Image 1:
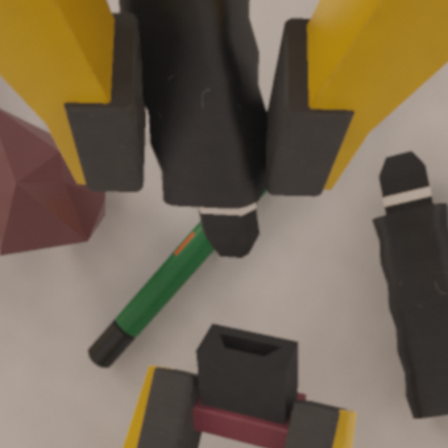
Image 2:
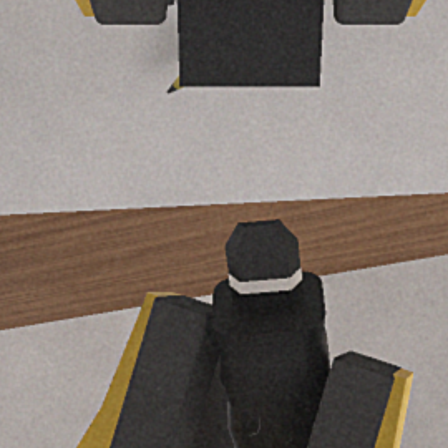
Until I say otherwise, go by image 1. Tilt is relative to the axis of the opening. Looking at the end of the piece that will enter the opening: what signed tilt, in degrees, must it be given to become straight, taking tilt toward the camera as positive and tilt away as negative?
-2°
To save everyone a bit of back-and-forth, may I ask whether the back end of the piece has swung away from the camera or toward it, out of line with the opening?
Away
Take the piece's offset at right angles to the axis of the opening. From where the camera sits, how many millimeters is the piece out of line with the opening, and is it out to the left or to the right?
2 mm, to the left
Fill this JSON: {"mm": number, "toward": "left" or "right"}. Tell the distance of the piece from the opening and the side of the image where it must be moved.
{"mm": 2, "toward": "right"}
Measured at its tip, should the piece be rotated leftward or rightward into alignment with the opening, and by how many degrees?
Leftward, 6°
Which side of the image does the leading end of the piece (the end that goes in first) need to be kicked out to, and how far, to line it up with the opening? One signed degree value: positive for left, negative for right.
6°
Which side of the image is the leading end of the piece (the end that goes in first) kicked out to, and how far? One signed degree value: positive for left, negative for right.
-6°
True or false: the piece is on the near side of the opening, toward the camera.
True
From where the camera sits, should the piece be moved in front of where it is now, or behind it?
behind
